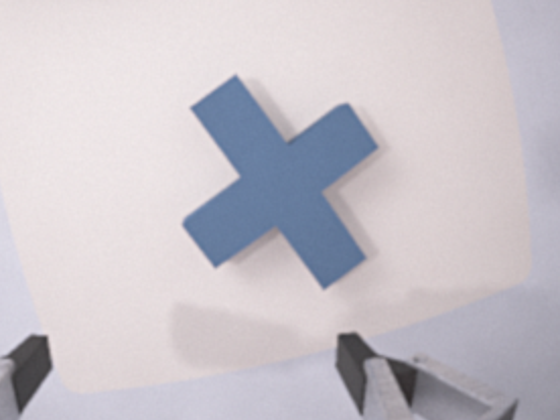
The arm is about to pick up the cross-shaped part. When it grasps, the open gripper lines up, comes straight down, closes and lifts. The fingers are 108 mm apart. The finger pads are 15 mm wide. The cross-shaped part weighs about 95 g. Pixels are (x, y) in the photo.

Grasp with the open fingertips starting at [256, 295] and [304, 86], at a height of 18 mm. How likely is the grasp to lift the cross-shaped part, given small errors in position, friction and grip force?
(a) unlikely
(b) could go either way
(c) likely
b
